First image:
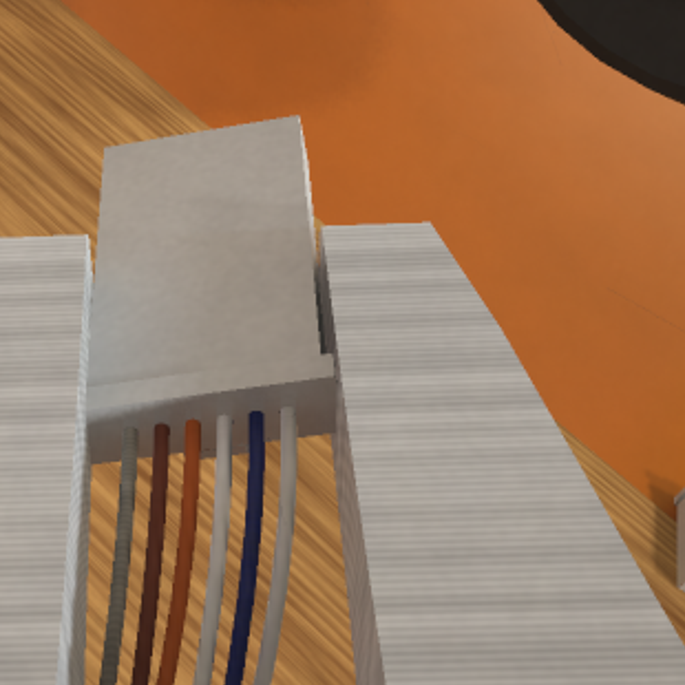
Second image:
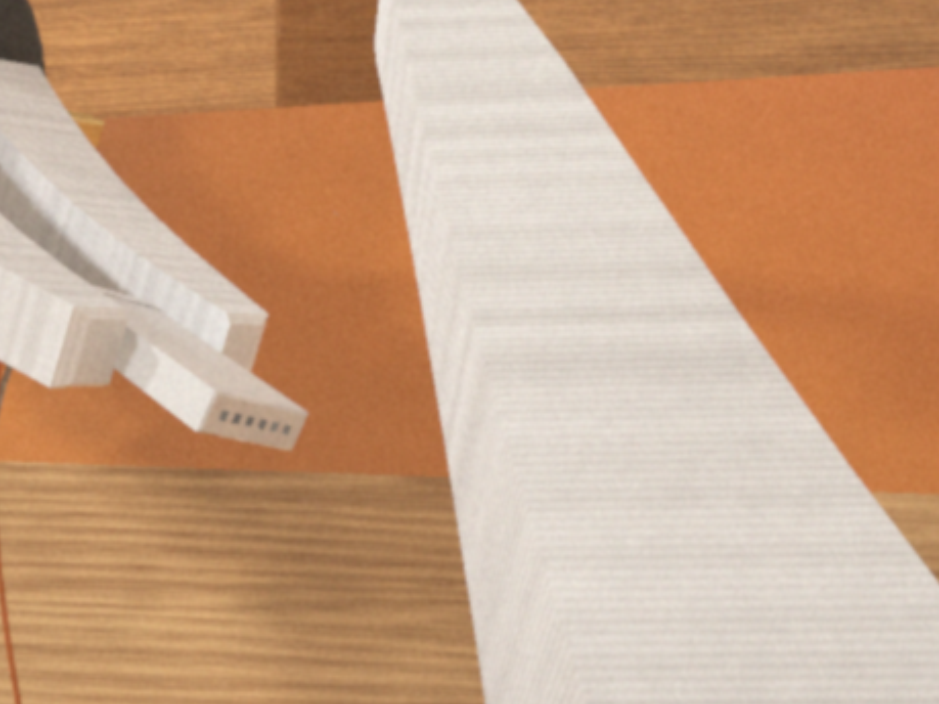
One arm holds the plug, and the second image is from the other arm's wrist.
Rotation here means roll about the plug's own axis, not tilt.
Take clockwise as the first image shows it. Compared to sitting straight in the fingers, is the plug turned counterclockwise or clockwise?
Counterclockwise
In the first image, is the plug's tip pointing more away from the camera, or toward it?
Away
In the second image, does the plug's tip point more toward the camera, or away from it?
Toward
